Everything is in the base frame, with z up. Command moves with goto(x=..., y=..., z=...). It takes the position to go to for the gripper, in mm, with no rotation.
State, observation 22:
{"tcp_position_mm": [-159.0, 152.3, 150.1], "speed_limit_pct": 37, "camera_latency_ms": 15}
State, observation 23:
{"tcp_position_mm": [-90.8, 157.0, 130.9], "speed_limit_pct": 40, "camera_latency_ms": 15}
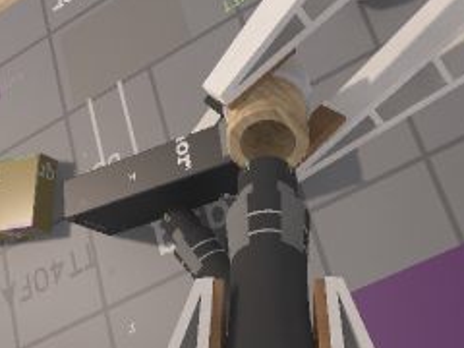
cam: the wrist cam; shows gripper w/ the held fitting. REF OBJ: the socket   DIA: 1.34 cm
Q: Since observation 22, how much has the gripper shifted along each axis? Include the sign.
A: [68.2, 4.7, -19.2]
